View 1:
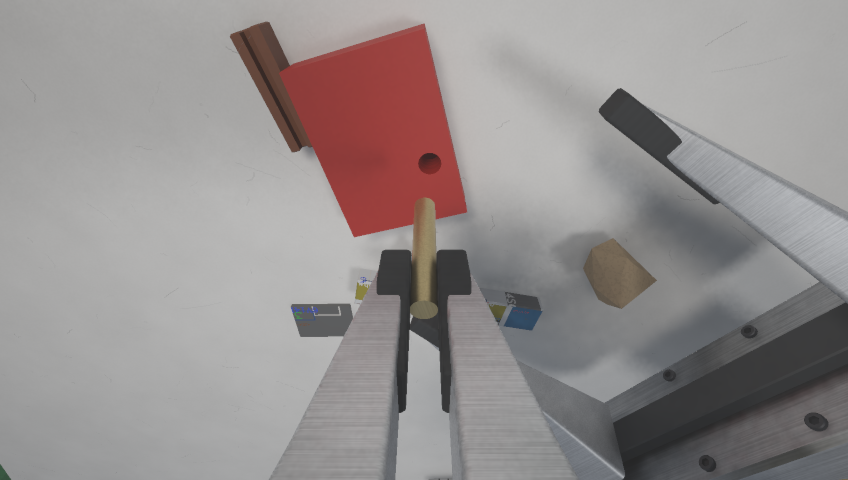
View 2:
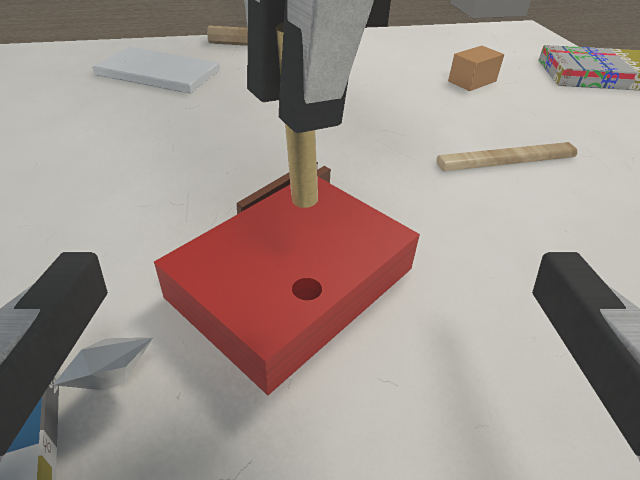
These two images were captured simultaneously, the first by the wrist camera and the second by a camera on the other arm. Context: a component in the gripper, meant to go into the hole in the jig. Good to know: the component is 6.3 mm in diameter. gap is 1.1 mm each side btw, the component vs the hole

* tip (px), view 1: [424, 206]
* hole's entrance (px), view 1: [429, 163]
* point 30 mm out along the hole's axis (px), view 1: [429, 204]
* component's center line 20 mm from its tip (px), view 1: [424, 250]
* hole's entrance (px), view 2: [306, 288]
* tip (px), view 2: [304, 199]
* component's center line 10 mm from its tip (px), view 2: [302, 164]
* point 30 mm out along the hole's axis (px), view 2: [309, 203]
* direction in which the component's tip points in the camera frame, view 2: [0.03, 0.71, 0.70]
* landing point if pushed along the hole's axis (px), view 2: [302, 285]
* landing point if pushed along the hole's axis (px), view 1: [425, 164]
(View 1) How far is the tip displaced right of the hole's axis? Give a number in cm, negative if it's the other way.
-0.15
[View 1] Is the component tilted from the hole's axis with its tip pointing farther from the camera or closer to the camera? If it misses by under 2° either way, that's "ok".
closer
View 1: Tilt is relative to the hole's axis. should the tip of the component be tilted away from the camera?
yes
